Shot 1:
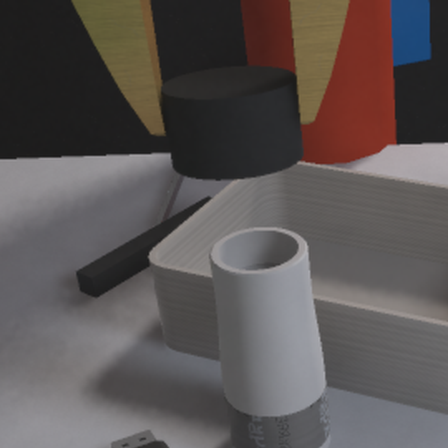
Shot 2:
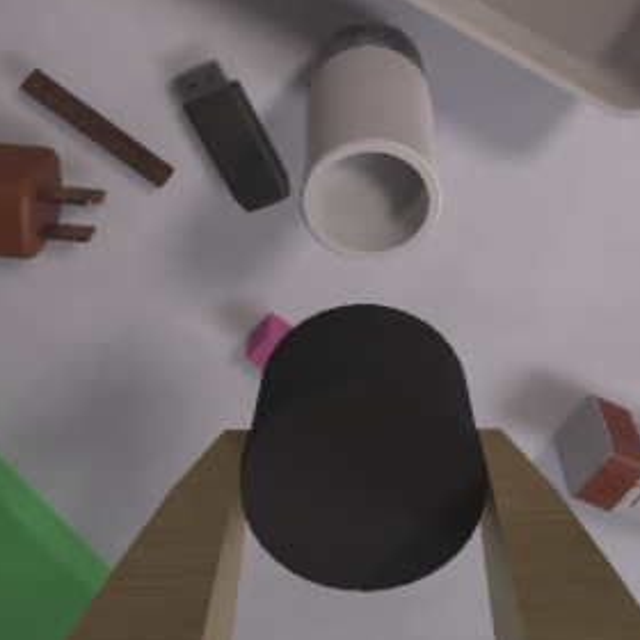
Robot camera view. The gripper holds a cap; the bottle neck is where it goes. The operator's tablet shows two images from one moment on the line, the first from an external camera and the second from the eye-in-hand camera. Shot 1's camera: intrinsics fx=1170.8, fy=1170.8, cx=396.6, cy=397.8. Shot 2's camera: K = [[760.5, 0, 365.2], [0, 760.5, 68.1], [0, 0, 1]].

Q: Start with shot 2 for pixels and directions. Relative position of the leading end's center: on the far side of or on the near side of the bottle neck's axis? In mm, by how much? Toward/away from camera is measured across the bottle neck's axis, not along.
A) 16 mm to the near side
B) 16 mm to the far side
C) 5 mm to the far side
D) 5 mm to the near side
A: B

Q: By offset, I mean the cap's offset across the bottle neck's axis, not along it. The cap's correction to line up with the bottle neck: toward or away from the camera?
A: Toward

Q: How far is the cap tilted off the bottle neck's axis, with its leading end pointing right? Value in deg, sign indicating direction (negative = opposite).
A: 0

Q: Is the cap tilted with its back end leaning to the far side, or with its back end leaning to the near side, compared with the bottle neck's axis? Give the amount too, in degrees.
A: Near side, 8 degrees

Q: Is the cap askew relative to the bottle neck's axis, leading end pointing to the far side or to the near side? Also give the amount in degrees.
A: Far side, 8 degrees

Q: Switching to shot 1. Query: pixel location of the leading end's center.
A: (238, 159)

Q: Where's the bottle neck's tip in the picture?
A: (258, 249)

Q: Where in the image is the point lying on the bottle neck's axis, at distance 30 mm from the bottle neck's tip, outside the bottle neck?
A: (247, 159)

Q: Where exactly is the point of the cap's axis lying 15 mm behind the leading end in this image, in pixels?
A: (231, 105)

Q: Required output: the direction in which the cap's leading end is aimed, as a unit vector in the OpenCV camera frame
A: [0.06, 0.88, 0.48]

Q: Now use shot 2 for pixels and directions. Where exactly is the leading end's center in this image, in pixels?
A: (363, 396)

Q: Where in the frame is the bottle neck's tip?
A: (371, 203)

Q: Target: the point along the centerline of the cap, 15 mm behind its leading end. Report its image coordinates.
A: (363, 459)

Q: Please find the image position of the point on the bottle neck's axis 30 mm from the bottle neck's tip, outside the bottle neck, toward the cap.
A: (373, 294)

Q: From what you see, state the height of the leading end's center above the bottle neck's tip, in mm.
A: 37 mm

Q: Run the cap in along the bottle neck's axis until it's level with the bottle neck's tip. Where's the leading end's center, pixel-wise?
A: (362, 266)

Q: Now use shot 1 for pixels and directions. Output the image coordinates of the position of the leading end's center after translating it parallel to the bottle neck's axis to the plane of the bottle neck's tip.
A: (253, 276)
